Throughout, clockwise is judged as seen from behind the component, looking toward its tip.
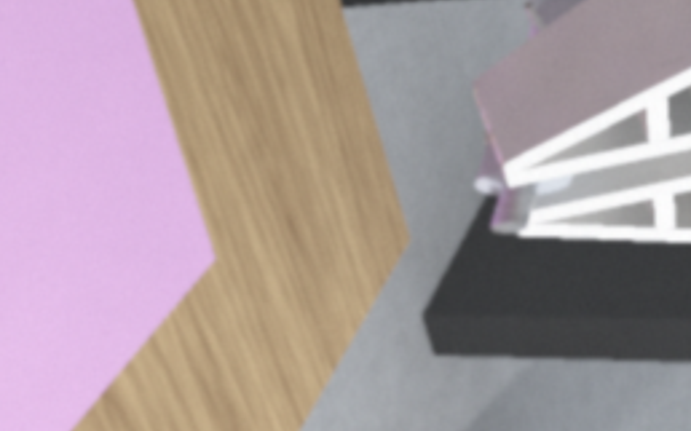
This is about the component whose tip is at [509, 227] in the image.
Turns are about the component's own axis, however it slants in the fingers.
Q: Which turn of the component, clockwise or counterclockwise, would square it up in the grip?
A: Counterclockwise
